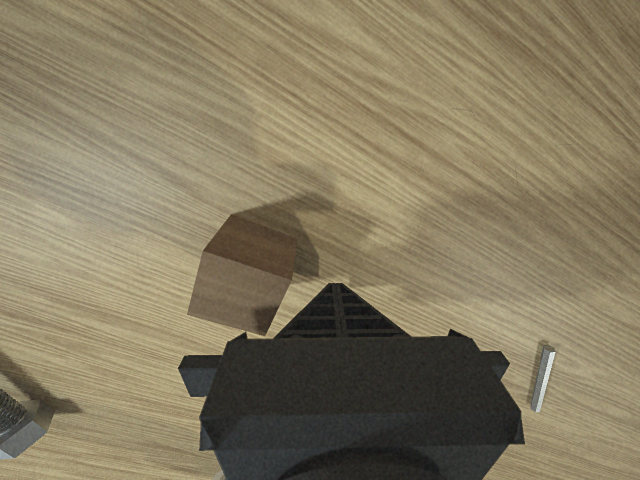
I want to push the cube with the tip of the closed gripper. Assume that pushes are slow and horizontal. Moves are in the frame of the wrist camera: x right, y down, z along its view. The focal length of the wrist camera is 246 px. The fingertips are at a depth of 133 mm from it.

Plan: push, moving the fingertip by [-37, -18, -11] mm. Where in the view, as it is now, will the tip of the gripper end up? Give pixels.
[262, 260]

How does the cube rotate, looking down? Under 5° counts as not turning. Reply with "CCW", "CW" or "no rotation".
CCW
